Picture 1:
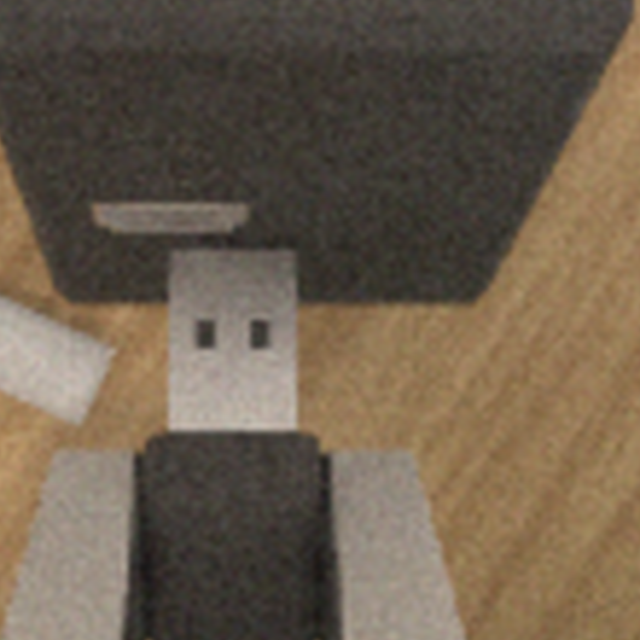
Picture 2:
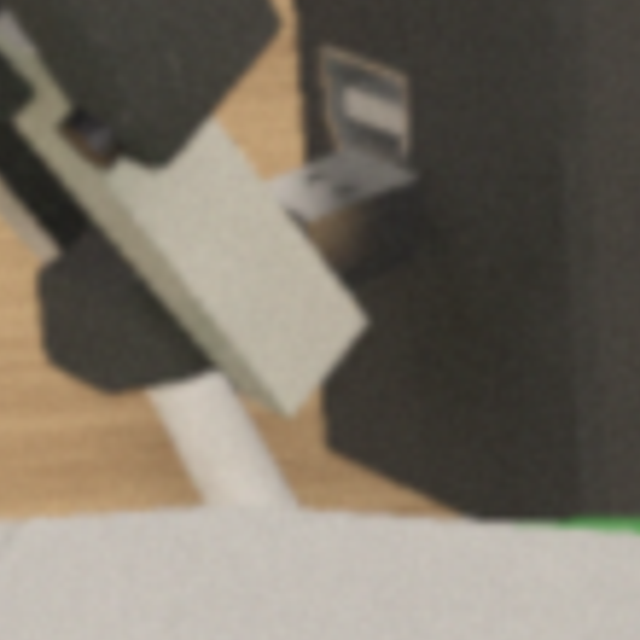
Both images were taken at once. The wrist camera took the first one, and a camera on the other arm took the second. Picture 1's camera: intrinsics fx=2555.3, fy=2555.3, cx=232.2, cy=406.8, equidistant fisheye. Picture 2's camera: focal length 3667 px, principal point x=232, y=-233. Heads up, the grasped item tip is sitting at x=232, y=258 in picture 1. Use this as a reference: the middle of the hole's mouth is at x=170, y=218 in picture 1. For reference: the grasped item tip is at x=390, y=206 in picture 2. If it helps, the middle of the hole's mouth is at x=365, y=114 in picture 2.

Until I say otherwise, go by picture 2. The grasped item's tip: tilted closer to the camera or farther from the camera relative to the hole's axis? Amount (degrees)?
0.0°

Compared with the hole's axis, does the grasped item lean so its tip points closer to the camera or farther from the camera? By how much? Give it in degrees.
0.0°

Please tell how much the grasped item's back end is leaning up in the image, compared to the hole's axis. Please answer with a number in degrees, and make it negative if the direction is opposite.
0.0

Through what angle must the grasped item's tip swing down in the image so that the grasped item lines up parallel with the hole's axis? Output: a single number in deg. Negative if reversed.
0.0

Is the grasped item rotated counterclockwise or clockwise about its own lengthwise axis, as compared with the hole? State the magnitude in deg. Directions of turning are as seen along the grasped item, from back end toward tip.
0.0°

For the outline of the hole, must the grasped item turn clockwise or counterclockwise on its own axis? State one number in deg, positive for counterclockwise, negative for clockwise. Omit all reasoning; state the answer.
0.0
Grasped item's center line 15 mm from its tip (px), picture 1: x=232, y=486
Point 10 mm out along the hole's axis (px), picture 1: x=170, y=374
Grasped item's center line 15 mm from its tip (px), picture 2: x=236, y=267
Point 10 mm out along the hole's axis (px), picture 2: x=264, y=152
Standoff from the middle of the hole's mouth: 1.4 mm
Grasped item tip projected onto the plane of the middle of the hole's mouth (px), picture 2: x=404, y=200
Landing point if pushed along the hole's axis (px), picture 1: x=232, y=237

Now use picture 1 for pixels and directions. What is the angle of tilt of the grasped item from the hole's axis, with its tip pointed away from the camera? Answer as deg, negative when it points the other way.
0.0
